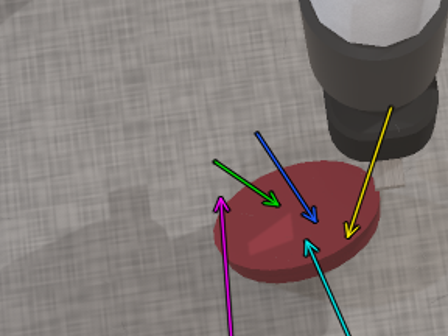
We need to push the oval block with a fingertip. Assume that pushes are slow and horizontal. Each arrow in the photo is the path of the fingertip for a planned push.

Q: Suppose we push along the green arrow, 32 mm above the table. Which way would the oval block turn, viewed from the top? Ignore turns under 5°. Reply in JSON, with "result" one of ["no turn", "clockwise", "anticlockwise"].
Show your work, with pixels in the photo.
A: The push goes from [214, 161] to [277, 204].
In the photo, it goes mostly right.
The center of mass is at [299, 223]. Projected to the push's height, it's at [298, 219].
The push's line passes through the center of mass.
Pushing right, through the center of mass, slides it with almost no turn.
Answer: {"result": "no turn"}
